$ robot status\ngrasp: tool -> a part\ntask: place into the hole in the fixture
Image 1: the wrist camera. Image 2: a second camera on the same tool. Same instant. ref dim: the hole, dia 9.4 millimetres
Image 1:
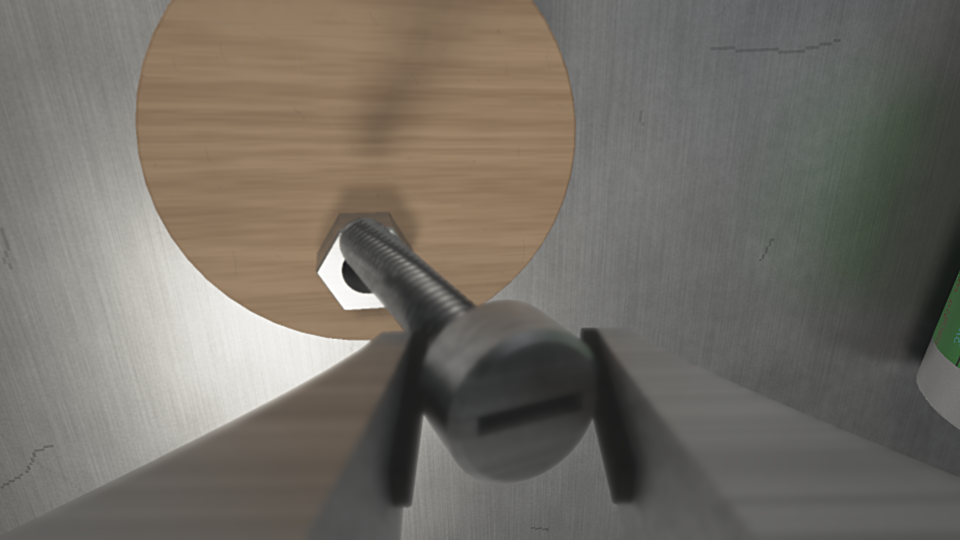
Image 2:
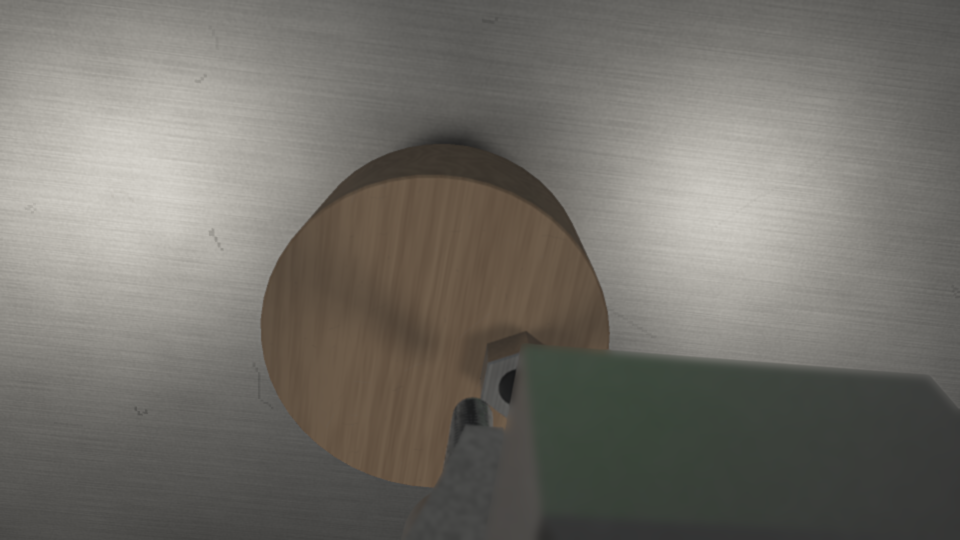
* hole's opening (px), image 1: [367, 270]
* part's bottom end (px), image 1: [362, 241]
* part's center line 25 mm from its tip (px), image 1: [418, 297]
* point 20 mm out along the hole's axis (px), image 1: [374, 322]
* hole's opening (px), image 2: [520, 387]
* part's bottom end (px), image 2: [472, 415]
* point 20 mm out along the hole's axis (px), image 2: [526, 445]
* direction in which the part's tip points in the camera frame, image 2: [0.02, -0.12, 0.99]
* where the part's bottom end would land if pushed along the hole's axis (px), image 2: [473, 384]
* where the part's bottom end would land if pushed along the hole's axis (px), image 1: [360, 217]
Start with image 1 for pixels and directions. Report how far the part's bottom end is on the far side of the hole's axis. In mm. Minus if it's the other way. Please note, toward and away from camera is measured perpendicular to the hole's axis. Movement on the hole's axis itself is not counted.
-10.1
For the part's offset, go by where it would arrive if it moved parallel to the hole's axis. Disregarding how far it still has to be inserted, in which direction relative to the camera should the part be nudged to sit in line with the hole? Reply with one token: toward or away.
away
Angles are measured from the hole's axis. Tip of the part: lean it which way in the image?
Right
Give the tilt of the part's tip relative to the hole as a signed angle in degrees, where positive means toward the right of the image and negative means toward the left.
-13.7°
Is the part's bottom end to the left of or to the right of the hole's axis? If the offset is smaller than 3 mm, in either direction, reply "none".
none
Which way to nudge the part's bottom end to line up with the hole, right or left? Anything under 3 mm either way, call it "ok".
ok
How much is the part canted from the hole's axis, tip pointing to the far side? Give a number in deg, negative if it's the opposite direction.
2.4
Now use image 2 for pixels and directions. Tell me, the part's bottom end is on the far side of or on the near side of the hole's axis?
near side
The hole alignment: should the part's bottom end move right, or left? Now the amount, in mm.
10.0 mm right
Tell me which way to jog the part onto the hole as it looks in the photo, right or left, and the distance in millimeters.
Right, 10.0 millimeters
